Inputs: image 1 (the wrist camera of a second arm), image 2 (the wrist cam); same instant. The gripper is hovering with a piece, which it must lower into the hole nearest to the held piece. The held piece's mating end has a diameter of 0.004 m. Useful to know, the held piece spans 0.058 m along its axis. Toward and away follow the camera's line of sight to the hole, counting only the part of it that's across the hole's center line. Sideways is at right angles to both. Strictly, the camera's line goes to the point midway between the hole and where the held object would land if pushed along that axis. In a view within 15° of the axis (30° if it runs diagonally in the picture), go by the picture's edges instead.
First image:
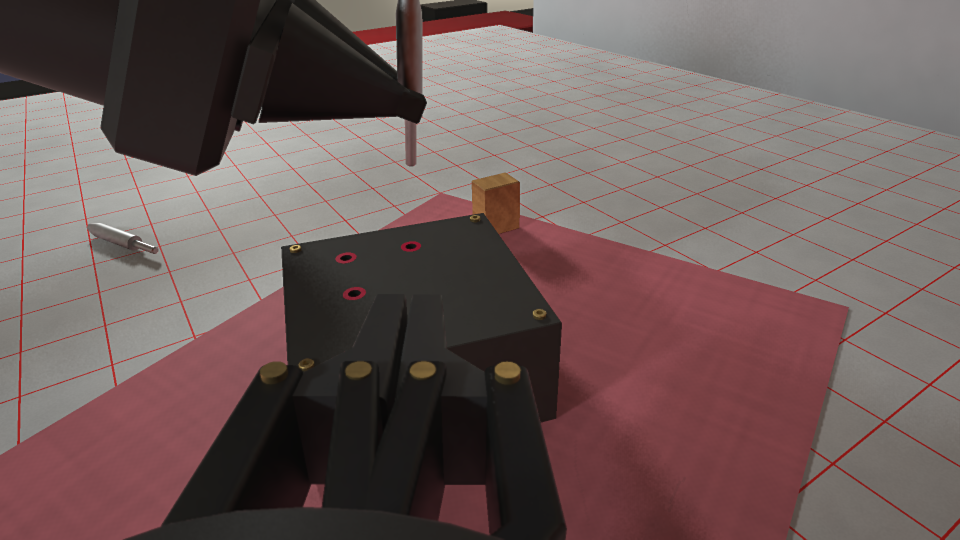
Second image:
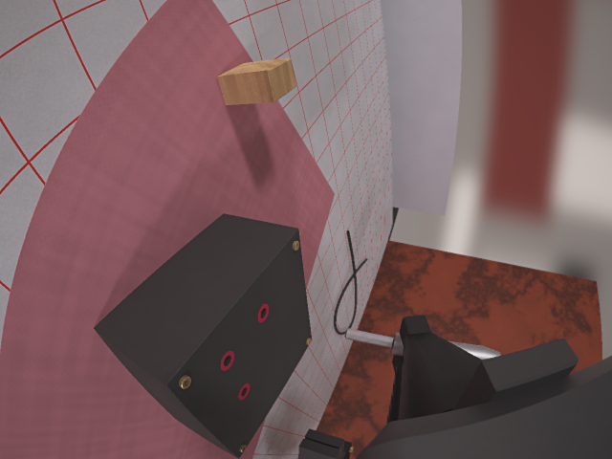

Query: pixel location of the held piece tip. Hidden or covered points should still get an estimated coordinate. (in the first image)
[411, 165]

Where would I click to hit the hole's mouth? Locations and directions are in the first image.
[410, 246]

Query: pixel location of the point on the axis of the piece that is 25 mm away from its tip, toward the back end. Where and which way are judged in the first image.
[410, 95]

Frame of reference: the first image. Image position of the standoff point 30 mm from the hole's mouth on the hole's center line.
[403, 175]

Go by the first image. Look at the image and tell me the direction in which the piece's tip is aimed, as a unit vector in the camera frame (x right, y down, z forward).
[-0.05, 0.85, 0.52]

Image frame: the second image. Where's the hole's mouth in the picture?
[263, 313]

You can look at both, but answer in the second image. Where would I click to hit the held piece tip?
[345, 333]

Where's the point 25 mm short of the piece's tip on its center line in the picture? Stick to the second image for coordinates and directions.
[412, 346]

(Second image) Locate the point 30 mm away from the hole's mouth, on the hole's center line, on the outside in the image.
[333, 336]

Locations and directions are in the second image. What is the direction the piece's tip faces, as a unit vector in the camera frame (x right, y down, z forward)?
[-0.93, -0.14, 0.34]

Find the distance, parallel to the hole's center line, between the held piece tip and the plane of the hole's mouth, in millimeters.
33.6 mm

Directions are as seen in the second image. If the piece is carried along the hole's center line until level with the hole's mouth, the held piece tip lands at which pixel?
[267, 308]

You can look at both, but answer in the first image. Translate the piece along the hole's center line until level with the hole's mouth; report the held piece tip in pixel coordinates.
[418, 245]

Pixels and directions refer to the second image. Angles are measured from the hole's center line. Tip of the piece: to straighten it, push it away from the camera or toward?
Away

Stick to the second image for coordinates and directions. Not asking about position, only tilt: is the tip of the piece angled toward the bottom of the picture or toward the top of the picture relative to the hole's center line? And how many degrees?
3.3° down

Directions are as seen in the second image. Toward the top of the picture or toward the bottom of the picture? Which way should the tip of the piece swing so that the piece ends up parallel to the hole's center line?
up
